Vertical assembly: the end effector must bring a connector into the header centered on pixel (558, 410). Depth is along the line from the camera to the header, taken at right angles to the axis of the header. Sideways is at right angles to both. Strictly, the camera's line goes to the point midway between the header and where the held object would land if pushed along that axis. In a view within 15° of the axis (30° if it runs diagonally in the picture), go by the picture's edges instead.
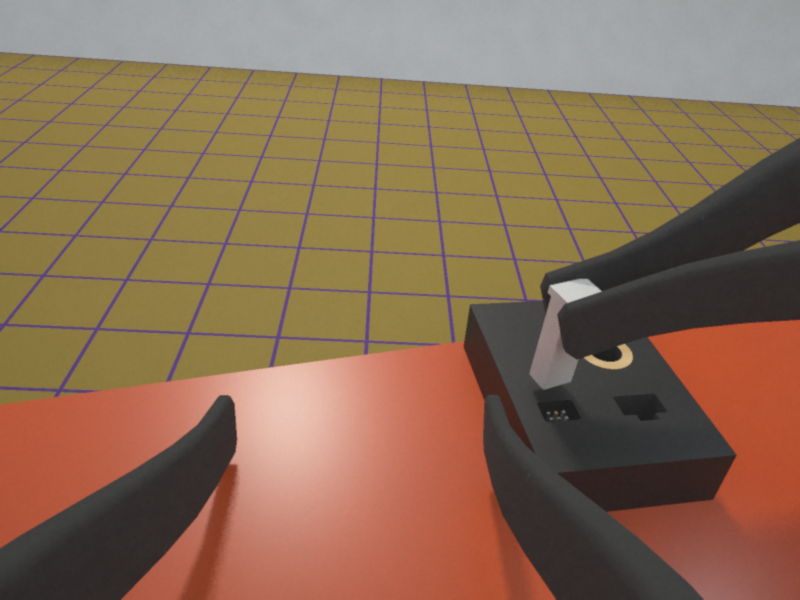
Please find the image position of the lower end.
(550, 378)
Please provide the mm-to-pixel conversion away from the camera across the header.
2.7
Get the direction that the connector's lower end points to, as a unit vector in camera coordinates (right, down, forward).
[-0.10, 0.79, 0.60]
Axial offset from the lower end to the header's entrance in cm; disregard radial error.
0.28 cm
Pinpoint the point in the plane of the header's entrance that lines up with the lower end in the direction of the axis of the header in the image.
(547, 386)
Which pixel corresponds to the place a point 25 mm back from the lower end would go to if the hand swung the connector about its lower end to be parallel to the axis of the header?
(571, 297)
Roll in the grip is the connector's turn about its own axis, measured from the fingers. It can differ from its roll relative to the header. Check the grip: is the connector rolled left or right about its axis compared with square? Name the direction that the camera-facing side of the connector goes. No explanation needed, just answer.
Right
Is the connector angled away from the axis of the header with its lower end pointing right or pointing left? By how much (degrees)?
Left, 2°
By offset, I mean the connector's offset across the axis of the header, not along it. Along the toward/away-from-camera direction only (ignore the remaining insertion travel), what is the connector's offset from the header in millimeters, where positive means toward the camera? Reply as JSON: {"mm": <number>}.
{"mm": -7.8}
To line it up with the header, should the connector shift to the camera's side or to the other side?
the camera's side
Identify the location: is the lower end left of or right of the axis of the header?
Left
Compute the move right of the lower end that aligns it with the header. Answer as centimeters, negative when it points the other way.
+0.41
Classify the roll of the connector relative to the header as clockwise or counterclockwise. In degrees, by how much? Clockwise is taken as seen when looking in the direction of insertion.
Counterclockwise, 15°
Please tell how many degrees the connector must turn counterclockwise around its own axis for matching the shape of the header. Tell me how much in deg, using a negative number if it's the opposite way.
-15
